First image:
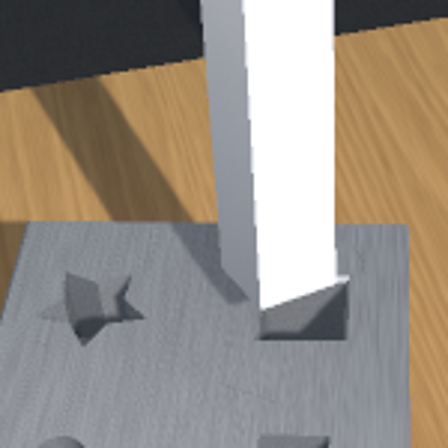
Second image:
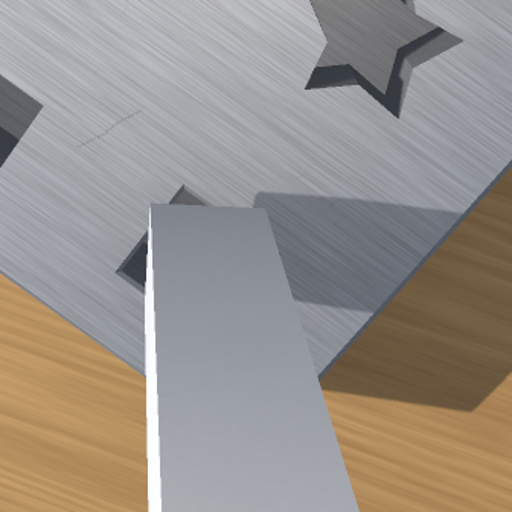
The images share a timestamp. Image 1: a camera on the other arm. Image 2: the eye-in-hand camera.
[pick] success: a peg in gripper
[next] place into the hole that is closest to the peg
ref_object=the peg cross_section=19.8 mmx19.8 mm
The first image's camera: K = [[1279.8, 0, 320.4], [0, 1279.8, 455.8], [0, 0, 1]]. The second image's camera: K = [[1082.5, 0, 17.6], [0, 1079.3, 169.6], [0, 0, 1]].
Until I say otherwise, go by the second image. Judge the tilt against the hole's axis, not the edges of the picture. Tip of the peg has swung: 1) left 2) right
1
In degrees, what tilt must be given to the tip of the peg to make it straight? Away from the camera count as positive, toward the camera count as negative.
+4°
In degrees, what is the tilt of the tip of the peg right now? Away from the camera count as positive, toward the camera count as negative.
-4°
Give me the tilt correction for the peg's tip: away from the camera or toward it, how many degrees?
Away from the camera, 4°
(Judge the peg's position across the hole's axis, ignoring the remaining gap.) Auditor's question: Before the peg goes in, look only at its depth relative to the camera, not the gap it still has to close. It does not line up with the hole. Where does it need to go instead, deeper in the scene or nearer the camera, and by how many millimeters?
Deeper in the scene, 5.7 mm
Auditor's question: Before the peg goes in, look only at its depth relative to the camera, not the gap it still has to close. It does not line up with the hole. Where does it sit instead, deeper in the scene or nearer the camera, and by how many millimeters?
Nearer the camera, 5.7 mm
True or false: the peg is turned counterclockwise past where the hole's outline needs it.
True
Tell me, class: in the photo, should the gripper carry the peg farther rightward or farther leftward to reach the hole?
It should carry it farther leftward.
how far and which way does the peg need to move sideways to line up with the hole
1.0 mm left
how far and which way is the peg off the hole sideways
1.0 mm right
